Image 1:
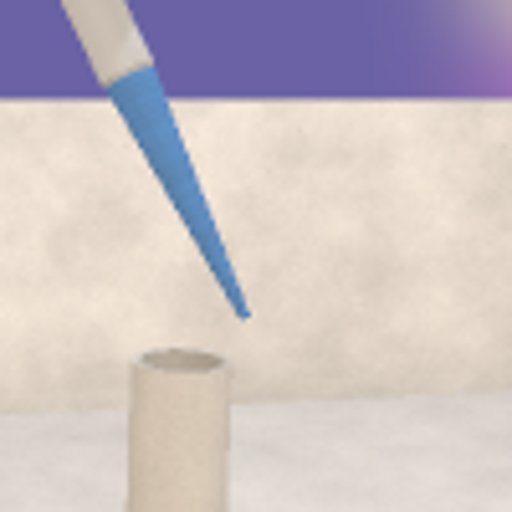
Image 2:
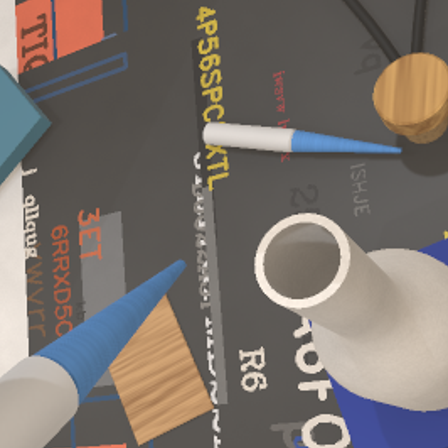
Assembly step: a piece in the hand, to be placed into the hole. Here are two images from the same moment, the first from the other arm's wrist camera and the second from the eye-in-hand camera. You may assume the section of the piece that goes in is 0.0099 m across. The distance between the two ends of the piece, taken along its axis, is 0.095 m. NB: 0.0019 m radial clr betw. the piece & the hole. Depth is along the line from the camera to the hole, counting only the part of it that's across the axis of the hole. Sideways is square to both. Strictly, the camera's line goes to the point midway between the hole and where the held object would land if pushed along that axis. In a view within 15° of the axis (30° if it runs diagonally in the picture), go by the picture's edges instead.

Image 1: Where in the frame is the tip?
[246, 318]
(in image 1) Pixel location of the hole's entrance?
[181, 360]
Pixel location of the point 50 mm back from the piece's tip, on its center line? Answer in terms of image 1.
[126, 71]
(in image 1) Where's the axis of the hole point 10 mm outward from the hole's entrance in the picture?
[183, 301]
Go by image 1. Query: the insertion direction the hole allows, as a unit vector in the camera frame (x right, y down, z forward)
[-0.03, 0.99, 0.10]
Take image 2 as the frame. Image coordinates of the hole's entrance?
[300, 260]
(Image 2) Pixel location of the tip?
[181, 264]
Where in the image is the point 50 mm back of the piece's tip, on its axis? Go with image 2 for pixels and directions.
[42, 392]
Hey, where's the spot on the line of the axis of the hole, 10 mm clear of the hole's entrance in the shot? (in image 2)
[283, 247]
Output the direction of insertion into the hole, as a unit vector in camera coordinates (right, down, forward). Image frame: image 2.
[0.53, 0.09, 0.85]
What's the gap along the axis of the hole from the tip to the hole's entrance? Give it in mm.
2.8 mm
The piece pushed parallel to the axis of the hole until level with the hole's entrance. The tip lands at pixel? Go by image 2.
[187, 267]
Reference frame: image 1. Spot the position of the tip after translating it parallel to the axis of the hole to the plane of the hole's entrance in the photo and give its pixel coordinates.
[245, 334]
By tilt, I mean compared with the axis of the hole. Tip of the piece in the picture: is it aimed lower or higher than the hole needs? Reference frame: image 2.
higher
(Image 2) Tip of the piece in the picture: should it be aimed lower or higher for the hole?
lower
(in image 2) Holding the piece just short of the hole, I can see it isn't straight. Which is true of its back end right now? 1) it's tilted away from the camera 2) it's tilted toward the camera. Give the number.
2
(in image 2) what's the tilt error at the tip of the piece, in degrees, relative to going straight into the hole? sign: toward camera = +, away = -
-18°
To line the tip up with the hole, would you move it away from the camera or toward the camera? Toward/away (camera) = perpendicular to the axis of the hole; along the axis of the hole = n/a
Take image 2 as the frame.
Toward
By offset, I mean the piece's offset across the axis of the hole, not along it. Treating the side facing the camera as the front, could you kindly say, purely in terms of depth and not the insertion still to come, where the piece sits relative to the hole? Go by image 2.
Behind it
